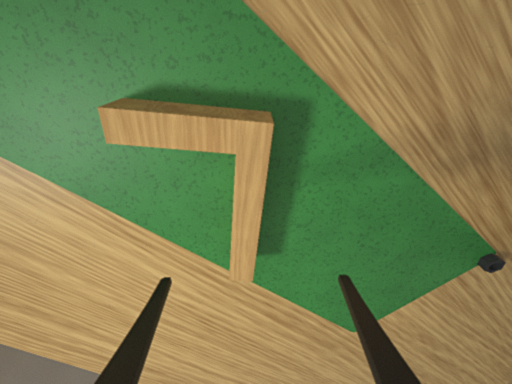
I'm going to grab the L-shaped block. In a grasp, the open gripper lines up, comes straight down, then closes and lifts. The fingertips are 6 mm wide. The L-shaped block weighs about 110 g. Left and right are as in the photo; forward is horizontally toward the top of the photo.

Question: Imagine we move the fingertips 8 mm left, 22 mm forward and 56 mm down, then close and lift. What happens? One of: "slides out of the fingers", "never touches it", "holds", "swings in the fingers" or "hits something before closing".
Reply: never touches it

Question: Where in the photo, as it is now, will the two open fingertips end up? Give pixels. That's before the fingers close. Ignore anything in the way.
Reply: [176, 196] and [309, 194]

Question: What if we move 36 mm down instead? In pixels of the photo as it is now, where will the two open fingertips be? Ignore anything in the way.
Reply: [186, 237] and [322, 235]

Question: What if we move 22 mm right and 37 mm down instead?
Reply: [217, 236] and [352, 234]
